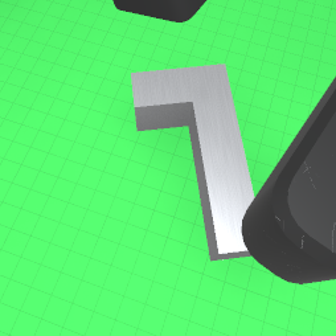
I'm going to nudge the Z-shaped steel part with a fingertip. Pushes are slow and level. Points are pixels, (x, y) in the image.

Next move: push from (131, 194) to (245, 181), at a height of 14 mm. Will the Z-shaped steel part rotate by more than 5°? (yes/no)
yes
